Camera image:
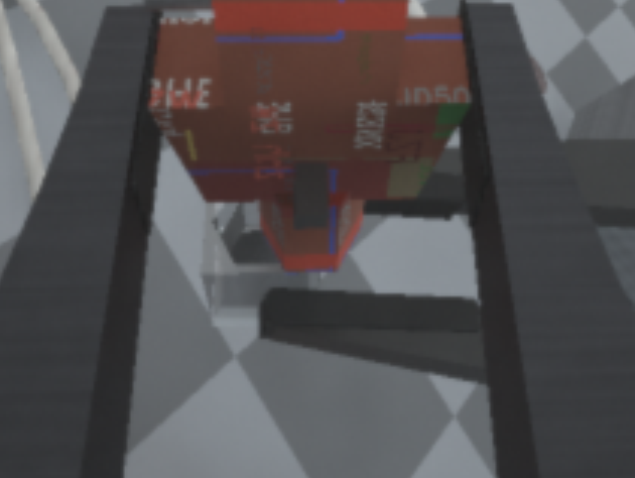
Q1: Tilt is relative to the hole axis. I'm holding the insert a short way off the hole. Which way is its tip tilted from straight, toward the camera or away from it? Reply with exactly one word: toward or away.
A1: toward

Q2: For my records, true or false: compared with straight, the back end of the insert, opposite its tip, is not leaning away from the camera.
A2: False

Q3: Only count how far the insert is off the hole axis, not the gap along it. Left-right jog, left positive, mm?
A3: 9 mm

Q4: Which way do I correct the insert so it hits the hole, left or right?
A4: left

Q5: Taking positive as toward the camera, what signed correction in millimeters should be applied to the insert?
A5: -5 mm
